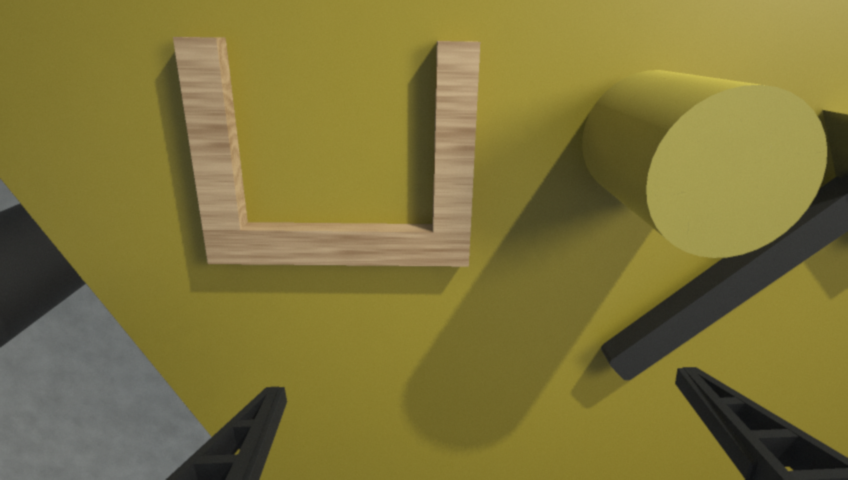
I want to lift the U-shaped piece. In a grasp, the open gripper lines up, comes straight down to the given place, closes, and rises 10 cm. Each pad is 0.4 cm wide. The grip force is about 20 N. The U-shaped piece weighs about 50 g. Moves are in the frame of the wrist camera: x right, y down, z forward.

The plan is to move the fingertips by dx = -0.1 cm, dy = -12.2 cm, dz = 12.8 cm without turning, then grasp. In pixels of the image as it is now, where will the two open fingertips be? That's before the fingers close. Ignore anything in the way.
[356, 57] and [541, 47]

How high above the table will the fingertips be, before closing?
0.9 cm

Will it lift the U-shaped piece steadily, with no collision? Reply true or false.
true
